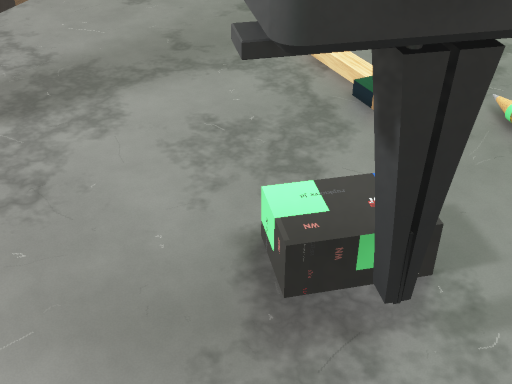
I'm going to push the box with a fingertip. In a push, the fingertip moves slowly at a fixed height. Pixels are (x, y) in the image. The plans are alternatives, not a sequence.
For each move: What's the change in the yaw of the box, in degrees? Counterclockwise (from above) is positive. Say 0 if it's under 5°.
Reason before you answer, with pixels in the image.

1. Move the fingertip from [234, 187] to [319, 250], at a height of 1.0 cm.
Center of mass: [346, 230]
Looking along the push, its line passes 1.7 cm right of the center of mass.
Pushing on the right turns it counterclockwise.
Answer: 35

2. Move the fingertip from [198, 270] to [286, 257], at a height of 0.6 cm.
Center of mass: [346, 230]
Looking along the push, its line passes 0.3 cm right of the center of mass.
That leaves almost no lever to turn it.
Answer: 0

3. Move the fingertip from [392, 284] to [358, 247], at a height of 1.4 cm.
Center of mass: [346, 230]
The line of the push goes through the center of mass.
That leaves almost no lever to turn it.
Answer: 0

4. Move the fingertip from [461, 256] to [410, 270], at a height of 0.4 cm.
Center of mass: [346, 230]
Looking along the push, its line passes 2.7 cm left of the center of mass.
Pushing on the left turns it clockwise.
Answer: -11

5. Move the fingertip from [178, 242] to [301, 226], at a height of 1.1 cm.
Center of mass: [346, 230]
Looking along the push, its line passes 1.5 cm left of the center of mass.
Pushing on the left turns it clockwise.
Answer: -7

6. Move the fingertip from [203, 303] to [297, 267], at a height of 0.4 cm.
Center of mass: [346, 230]
Looking along the push, its line passes 0.1 cm right of the center of mass.
That leaves almost no lever to turn it.
Answer: 0
